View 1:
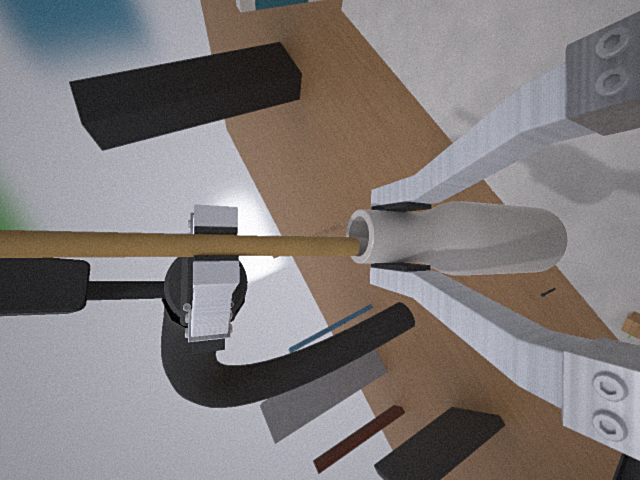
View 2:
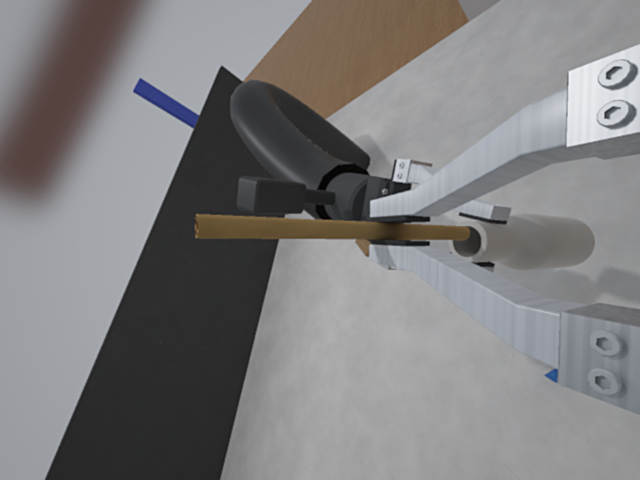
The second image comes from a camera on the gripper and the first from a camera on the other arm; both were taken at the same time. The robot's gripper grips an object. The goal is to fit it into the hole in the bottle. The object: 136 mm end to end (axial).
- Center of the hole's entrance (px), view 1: (358, 236)
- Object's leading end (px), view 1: (354, 246)
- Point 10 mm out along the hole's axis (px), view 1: (337, 235)
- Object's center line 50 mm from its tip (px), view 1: (232, 245)
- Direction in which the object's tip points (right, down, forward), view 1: [0.92, 0.02, 0.38]
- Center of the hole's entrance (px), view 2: (466, 241)
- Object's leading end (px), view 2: (463, 233)
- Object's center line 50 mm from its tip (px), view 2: (395, 231)
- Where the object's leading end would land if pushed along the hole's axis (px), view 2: (466, 233)
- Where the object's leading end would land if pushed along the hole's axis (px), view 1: (359, 246)
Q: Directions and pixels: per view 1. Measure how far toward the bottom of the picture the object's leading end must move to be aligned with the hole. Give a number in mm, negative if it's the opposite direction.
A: -4.4
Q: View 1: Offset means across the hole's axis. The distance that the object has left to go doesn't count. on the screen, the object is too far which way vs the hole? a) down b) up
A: a
